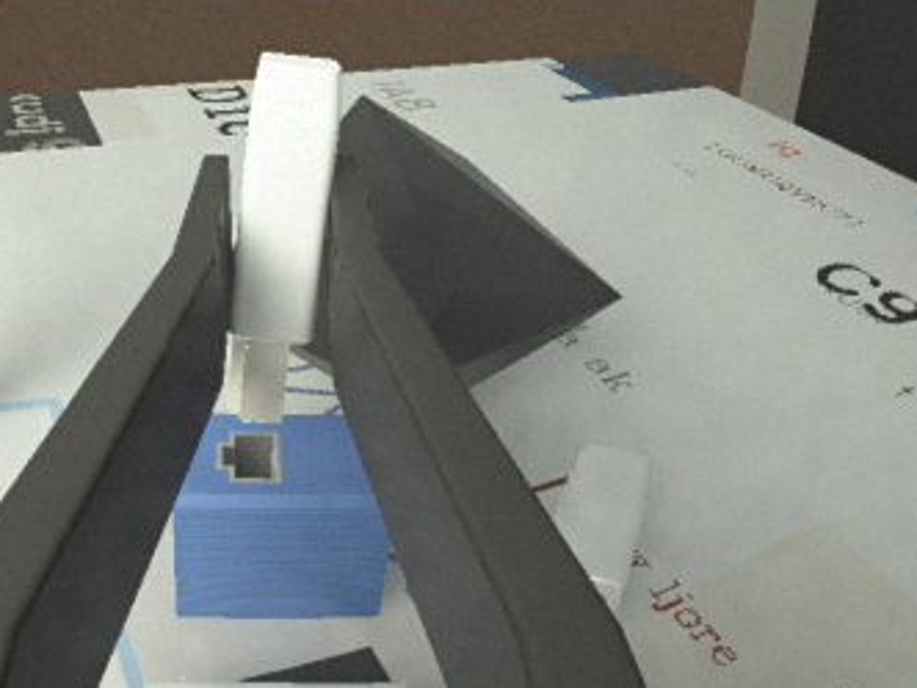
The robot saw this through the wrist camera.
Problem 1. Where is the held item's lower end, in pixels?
[260, 407]
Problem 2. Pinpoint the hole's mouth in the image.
[254, 456]
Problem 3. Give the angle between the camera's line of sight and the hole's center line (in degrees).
50 degrees
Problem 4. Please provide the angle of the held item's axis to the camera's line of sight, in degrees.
64 degrees
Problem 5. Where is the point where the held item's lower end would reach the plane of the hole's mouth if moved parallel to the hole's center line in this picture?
[257, 480]
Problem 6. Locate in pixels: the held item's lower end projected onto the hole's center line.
[257, 384]
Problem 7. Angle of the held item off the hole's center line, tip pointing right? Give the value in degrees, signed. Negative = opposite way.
-4
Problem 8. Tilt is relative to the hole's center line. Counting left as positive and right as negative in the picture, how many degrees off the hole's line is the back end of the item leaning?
-4°
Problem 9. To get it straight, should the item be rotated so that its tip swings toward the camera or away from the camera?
Away from the camera
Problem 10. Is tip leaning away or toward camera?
toward
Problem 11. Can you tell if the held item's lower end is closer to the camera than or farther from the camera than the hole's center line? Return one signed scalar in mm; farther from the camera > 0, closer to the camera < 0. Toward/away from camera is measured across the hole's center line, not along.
-6
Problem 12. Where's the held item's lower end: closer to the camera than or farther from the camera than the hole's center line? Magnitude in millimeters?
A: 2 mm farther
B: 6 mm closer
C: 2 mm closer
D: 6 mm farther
B
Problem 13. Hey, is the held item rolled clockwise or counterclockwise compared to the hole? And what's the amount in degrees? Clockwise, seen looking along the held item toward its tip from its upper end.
Clockwise, 3 degrees
